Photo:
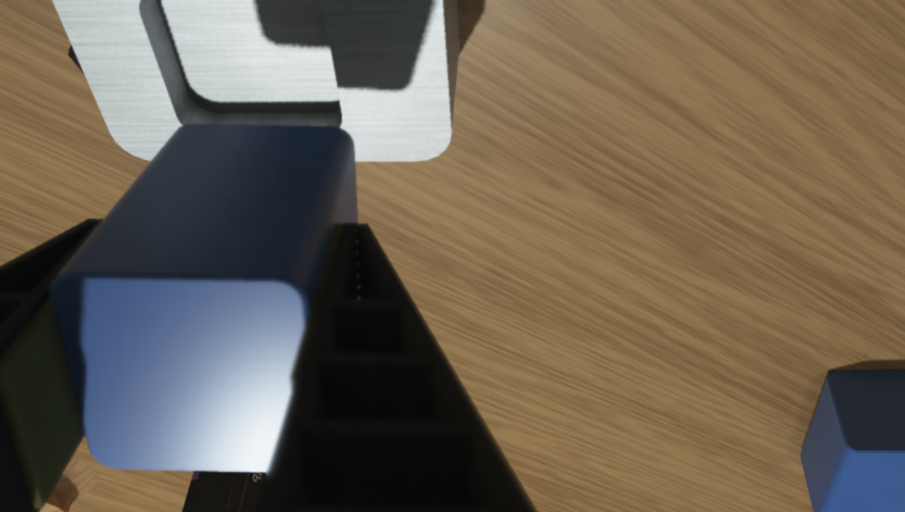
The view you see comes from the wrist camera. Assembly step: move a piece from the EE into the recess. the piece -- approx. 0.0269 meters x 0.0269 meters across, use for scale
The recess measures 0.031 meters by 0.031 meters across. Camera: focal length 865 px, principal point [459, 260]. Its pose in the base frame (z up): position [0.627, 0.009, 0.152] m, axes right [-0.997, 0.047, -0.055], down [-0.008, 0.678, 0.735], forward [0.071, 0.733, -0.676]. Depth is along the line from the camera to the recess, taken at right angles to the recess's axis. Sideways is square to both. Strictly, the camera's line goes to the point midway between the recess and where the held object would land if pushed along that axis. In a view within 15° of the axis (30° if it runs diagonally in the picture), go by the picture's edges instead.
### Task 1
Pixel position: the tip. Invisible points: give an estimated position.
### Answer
[270, 206]
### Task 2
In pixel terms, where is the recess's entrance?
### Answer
[245, 67]
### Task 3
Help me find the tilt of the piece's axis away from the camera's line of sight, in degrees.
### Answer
28
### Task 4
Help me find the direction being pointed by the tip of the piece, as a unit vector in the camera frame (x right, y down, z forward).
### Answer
[0.01, -0.49, 0.87]
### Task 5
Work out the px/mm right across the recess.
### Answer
6.0
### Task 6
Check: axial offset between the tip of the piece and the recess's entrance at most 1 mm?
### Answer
No
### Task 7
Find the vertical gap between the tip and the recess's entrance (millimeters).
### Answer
29.6
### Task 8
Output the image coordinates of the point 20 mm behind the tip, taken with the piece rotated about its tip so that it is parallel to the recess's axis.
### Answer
[241, 306]
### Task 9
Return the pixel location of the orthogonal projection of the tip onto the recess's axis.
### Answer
[202, 182]
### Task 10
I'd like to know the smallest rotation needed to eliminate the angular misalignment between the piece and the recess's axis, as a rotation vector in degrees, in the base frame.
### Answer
[-18, 3, 0]
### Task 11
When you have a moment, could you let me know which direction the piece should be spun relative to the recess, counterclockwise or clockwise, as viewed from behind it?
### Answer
Counterclockwise
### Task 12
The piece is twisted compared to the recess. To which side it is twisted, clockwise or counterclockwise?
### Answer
Clockwise
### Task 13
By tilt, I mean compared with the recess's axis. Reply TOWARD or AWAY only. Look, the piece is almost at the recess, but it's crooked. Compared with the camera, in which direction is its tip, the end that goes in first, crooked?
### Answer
AWAY
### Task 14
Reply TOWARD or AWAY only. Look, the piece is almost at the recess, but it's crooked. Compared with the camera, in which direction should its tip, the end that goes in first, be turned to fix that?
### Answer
TOWARD
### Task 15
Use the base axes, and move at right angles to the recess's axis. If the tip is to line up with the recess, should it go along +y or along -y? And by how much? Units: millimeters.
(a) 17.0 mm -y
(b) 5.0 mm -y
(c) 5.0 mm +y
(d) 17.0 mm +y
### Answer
b
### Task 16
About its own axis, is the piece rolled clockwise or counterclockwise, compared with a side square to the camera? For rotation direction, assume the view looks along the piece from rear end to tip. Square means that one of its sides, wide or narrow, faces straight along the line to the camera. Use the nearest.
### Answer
Counterclockwise
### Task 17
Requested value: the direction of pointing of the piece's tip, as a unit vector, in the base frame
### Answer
[0.06, 0.31, -0.95]
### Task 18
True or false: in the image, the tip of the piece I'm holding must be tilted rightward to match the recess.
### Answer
False
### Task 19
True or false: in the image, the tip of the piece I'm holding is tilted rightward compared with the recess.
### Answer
True
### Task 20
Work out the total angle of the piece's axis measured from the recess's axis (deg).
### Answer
18
